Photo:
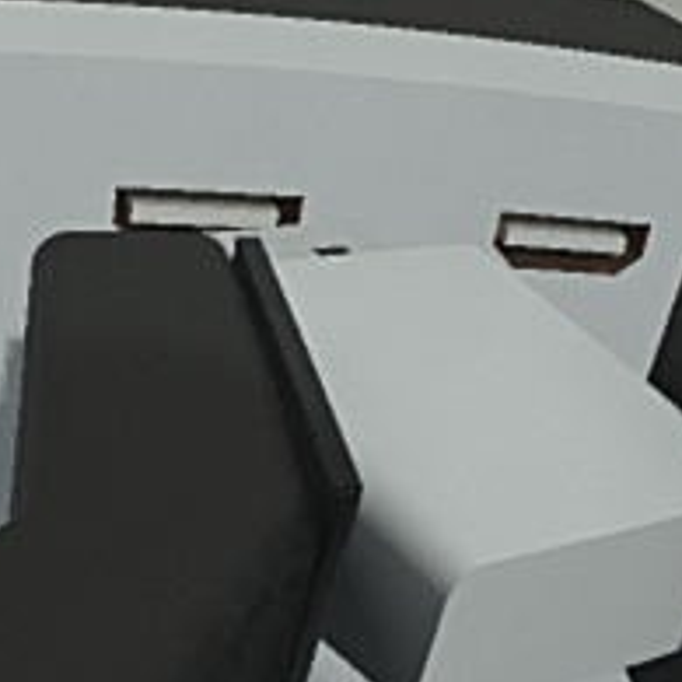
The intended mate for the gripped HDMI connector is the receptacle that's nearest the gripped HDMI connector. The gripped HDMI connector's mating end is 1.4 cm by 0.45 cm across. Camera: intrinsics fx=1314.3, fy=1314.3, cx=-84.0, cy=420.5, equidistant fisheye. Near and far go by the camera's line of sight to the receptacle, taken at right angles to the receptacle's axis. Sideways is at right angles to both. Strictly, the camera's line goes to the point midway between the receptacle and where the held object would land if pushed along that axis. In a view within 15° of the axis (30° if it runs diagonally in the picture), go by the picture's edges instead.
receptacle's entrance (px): (207, 221)
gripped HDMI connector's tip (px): (250, 260)
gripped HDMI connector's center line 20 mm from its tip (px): (427, 434)
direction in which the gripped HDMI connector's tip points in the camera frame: [-0.25, -0.52, 0.81]
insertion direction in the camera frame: [0.00, -0.52, 0.85]
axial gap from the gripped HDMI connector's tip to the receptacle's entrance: 16.7 mm
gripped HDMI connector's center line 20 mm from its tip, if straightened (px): (340, 434)
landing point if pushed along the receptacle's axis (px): (199, 164)
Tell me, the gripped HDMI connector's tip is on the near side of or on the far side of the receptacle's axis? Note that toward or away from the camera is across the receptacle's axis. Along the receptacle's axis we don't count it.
near side
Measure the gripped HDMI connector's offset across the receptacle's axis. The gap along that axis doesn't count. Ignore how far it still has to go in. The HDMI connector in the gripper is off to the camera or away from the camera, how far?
To the camera, 4.4 mm.
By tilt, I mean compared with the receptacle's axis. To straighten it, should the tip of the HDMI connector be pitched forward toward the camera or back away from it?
The tip should be pitched back away from the camera.
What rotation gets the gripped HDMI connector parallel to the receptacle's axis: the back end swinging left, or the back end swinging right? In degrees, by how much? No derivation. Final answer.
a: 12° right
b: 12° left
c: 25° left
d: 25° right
b
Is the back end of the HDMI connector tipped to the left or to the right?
right
